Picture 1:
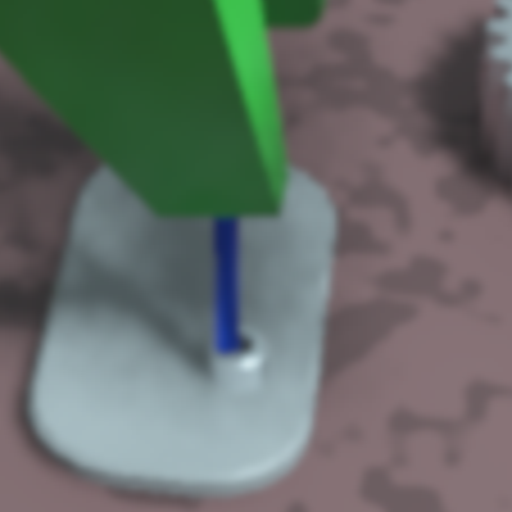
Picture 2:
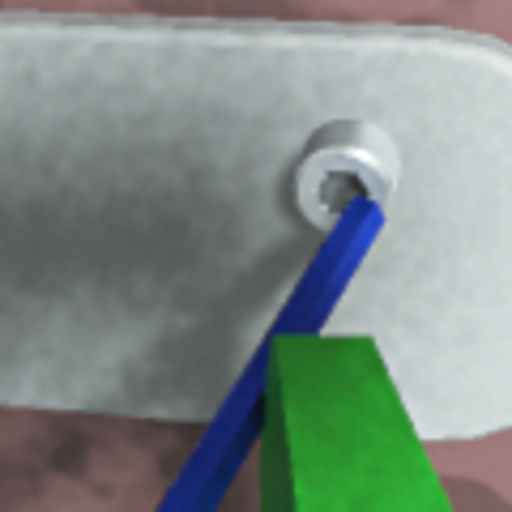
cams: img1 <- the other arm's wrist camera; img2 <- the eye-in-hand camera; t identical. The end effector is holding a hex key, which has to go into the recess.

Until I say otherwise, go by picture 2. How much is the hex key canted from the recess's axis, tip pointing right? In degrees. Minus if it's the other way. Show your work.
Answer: Tip at (365, 213)
30 mm back along its center line: (201, 483)
If it were straight, that would be at (307, 470)
The difference has a component of 100.7 px left
At about 17.92 px/mm, that's 100.7 / 17.92 = 5.6 mm
Its tail end leans asin(5.6 / 30) = 11° that way, so its tip points right
Final answer: 11

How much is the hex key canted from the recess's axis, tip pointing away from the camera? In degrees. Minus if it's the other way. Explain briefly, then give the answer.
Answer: Tip at (365, 213)
30 mm back along its center line: (201, 483)
If it were straight, that would be at (307, 470)
The difference has a component of 47.0 px away from the camera
At about 14.27 px/mm, that's 47.0 / 14.27 = 3.3 mm
Its tail end leans asin(3.3 / 30) = 6° that way, so its tip points towards the camera
Final answer: -6

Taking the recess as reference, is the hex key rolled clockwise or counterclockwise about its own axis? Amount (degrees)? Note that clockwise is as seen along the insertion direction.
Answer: 4° clockwise

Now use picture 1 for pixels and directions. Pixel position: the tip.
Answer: (228, 349)

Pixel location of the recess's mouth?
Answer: (239, 343)

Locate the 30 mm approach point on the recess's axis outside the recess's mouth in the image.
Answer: (251, 143)

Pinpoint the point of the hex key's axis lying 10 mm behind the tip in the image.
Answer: (227, 274)

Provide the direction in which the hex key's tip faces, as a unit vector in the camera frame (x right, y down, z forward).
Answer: [0.03, 0.85, 0.53]

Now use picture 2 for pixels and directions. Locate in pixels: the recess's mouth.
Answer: (342, 194)

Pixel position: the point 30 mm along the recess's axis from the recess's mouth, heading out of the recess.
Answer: (279, 446)

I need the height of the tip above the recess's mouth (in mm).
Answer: 0.4

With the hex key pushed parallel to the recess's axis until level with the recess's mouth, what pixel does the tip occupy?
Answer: (366, 210)

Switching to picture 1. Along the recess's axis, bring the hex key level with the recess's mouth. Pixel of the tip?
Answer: (227, 351)

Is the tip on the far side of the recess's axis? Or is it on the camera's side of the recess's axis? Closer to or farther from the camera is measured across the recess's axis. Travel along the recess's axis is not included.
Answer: Camera's side

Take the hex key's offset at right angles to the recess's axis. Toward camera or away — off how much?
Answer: 1.5 mm toward the camera.

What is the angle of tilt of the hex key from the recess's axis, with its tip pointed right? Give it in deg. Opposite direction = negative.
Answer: 3

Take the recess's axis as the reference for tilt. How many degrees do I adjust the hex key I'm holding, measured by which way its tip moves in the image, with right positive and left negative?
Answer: -3°
